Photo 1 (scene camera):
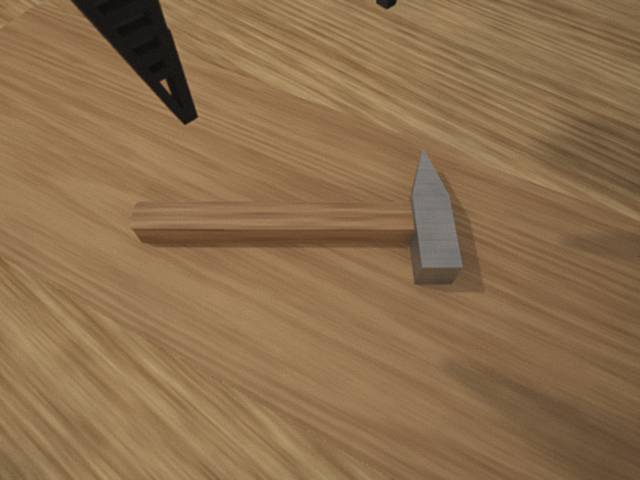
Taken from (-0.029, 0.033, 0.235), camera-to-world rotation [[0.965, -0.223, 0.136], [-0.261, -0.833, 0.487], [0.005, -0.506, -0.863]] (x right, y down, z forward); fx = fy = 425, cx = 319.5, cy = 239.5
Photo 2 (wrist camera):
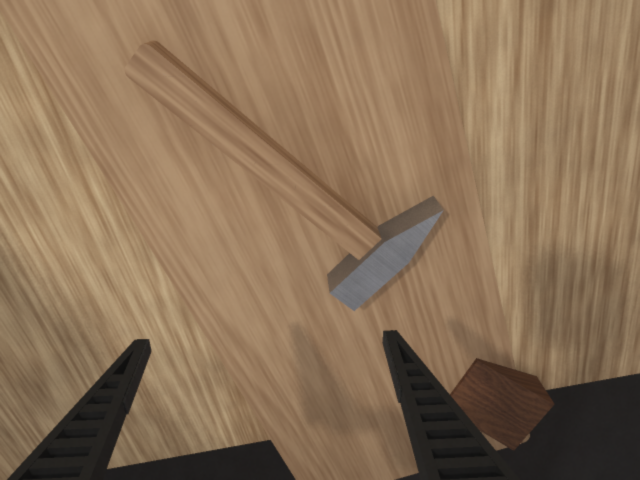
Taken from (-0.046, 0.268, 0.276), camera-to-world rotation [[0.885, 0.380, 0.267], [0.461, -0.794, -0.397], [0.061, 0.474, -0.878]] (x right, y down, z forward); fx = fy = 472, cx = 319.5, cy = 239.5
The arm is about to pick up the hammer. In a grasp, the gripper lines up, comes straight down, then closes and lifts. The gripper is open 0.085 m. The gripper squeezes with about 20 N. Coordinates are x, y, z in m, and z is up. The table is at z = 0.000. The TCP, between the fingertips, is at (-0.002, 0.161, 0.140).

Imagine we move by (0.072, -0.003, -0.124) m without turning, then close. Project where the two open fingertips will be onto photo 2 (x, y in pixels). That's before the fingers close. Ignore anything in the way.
(309, 254) and (440, 251)

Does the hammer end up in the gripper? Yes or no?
Yes

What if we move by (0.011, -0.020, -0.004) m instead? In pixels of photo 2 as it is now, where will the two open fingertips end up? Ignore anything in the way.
(164, 383) and (378, 374)

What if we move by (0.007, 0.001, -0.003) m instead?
(172, 343) and (399, 335)

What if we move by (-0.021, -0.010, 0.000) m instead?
(85, 345) and (321, 336)

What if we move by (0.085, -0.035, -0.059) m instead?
(309, 367) and (461, 361)

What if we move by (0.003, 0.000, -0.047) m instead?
(184, 277) and (370, 272)

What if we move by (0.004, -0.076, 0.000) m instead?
(102, 472) and (301, 462)

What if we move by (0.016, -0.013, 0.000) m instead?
(181, 382) and (400, 373)
